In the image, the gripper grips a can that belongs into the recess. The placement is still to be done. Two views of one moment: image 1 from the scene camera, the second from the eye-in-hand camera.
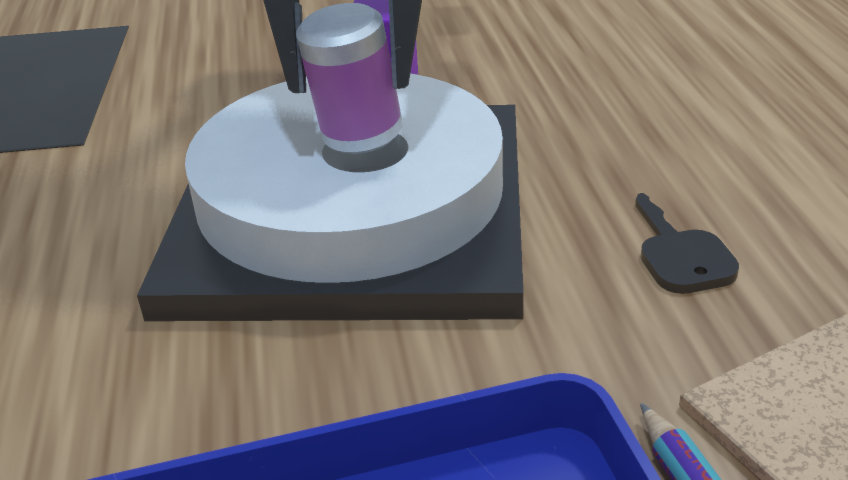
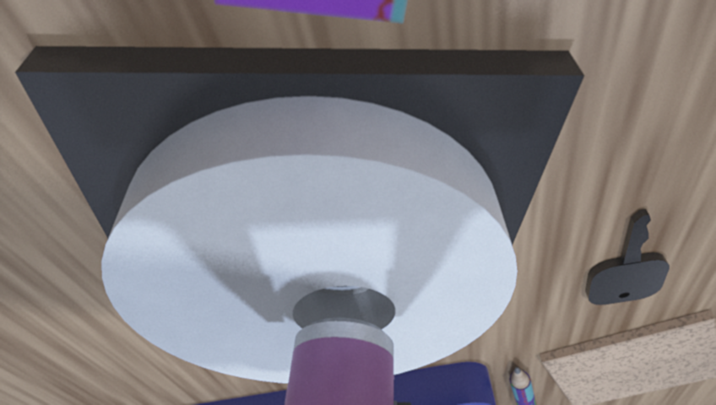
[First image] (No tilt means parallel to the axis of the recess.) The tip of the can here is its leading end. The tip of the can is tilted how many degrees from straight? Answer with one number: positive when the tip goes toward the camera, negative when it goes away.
-2°
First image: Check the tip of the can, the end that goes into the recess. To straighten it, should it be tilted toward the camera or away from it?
Toward the camera
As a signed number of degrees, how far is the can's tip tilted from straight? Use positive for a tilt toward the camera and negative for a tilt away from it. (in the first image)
-2°
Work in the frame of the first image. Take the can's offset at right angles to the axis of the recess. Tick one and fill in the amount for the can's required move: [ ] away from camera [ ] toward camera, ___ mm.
Away from camera, 1 mm
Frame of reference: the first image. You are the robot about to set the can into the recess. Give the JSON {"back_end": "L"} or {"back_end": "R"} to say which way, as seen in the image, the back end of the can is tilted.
{"back_end": "L"}
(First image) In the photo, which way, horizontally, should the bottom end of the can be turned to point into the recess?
Left
